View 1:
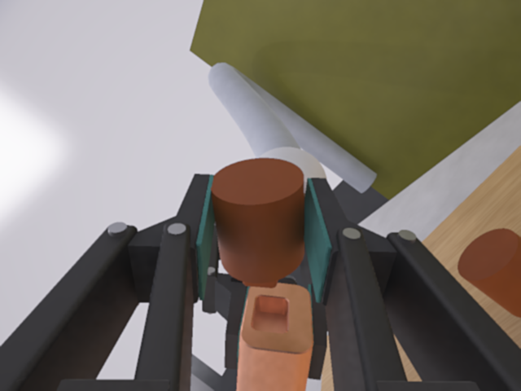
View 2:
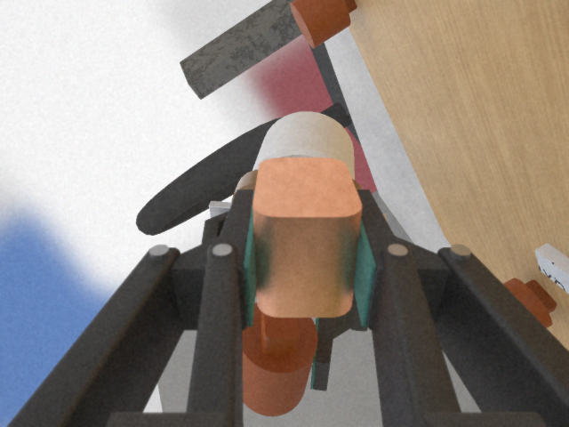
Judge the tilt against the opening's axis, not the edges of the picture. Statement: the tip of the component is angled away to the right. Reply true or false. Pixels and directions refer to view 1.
true

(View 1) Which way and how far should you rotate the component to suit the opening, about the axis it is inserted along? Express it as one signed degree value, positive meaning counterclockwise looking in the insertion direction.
+5.2°

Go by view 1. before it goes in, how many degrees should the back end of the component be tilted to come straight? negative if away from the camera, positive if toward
-7.4°

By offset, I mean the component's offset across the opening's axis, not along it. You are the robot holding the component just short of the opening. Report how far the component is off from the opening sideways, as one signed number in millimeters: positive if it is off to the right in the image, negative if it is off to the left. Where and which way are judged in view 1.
-4.5 mm

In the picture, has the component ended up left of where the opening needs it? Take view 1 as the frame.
Yes

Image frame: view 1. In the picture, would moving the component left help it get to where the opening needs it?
No

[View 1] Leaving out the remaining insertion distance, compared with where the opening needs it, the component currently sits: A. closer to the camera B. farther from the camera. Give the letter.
A

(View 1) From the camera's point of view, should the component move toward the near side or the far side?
Toward the far side.

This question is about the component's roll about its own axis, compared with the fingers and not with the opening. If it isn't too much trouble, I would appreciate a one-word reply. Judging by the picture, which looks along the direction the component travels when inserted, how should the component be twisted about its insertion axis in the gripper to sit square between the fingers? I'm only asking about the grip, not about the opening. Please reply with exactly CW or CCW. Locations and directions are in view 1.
CCW
